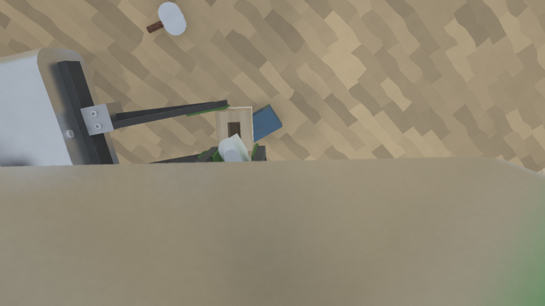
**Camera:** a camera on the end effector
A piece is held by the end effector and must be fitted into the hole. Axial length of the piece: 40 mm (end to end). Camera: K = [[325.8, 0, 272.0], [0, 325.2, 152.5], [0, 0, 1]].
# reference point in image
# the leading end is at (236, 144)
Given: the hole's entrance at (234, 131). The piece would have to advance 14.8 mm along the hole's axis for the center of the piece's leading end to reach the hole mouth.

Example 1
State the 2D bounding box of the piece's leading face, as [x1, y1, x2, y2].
[226, 133, 246, 155]

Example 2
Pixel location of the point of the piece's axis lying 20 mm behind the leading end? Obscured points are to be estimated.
(237, 154)

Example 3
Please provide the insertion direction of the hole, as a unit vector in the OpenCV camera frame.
[-0.02, -0.25, 0.97]

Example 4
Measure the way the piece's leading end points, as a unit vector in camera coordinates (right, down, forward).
[-0.13, -0.27, 0.95]

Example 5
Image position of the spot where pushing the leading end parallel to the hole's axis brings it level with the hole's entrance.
(238, 138)

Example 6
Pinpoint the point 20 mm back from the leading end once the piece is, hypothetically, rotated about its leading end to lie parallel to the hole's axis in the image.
(233, 153)

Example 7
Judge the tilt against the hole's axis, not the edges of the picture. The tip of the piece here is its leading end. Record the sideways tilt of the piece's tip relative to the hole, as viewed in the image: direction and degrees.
Left, 6.0°

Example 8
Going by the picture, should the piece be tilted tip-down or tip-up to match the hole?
tip-down

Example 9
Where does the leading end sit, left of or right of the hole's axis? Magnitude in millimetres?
2.6 mm right

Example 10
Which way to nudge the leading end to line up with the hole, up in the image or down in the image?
up

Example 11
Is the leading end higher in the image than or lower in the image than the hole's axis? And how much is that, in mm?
4.3 mm lower

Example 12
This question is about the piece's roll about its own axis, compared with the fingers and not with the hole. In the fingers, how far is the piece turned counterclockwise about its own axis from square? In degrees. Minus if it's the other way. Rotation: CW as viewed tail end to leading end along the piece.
27.6

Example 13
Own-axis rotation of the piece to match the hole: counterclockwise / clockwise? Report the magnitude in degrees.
27.8° clockwise
